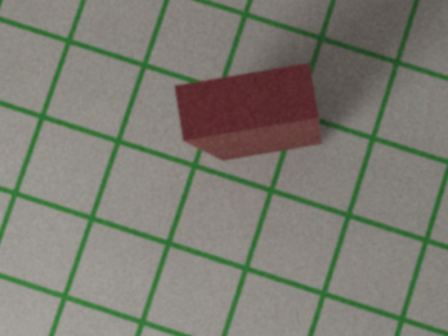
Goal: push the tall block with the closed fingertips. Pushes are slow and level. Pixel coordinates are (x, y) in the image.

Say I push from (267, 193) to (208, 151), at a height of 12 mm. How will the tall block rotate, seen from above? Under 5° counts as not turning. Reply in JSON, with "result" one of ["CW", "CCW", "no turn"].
{"result": "CW"}
